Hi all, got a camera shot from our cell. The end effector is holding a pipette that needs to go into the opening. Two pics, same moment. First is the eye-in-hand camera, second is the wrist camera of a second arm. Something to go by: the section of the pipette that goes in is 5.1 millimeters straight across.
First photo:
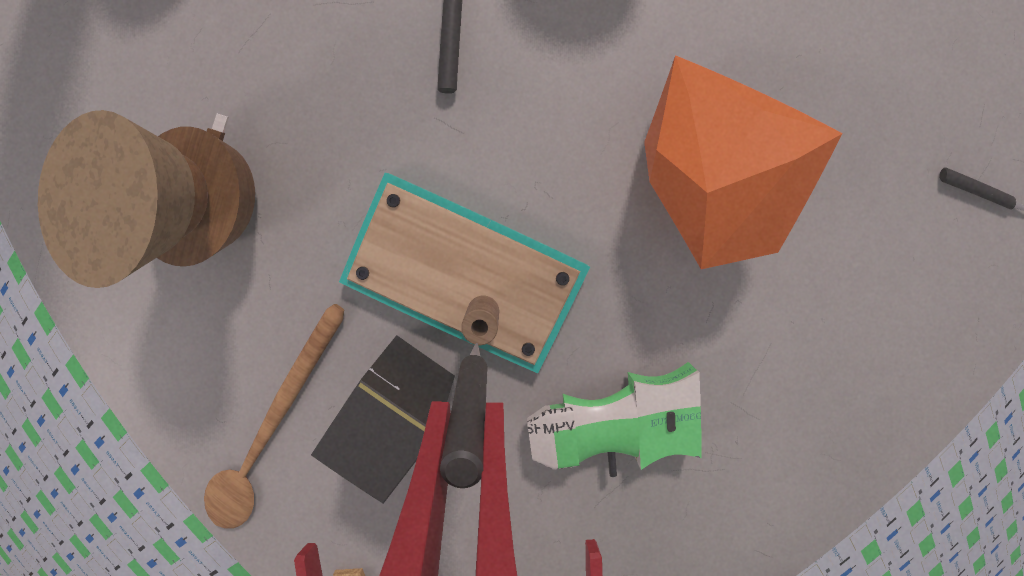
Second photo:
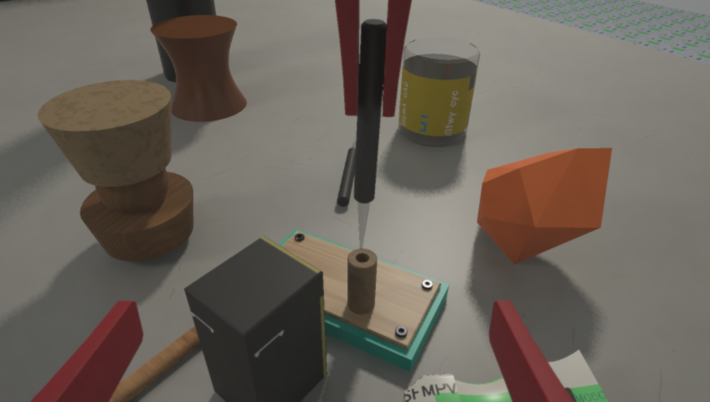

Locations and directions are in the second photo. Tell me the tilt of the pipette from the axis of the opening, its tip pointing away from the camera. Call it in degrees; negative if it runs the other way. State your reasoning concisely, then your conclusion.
If it were straight, the pipette would be seen about 48° from end-on
It's seen about 48° from end-on
Its rear end leans 48 - 48 = 0°
Answer: 0
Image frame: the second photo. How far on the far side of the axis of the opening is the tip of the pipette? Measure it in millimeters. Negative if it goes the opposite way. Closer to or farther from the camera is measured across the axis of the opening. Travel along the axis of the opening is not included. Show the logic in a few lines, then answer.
The second photo: tip at (361, 248), opening at (362, 257)
The first photo: tip at (476, 344), opening at (479, 327)
Let g be the gap along the axis, d the offset away from the second photo's camera, and s the offset to the right in the second photo
s ≈ -0.7 mm
In the second photo it looks 3.7 mm out along the axis: 0.73 g + 0.68 d = 3.7
In the first photo it looks 5.7 mm out along the axis: 0.23 g - 0.94 d - 0.24 s = 5.7
Solving: g = 8.6 mm, d = -3.8 mm
Answer: -3.8
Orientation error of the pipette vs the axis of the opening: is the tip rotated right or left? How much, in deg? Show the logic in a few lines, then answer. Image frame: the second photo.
Tip at (361, 248)
50 mm back along its center line: (367, 142)
If it were straight, that would be at (363, 142)
The difference has a component of 3.6 px right
At about 2.84 px/mm, that's 3.6 / 2.84 = 1.3 mm
Its rear end leans asin(1.3 / 50) = 1° that way, so its tip points left
Answer: 1° left
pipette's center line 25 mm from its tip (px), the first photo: (473, 366)
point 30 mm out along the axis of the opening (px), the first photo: (474, 350)
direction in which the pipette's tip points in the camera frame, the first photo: [-0.03, -0.16, 0.99]
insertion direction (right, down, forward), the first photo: [0.00, -0.16, 0.99]
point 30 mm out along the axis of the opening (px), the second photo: (364, 201)
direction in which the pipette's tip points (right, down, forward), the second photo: [-0.03, 0.81, 0.59]
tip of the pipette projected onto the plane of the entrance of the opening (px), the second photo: (360, 263)
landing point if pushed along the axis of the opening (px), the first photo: (477, 338)
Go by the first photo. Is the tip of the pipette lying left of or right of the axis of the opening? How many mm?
0.6 mm left
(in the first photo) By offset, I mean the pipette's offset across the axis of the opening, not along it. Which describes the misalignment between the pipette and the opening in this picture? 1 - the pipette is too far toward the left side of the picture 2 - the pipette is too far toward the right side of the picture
1
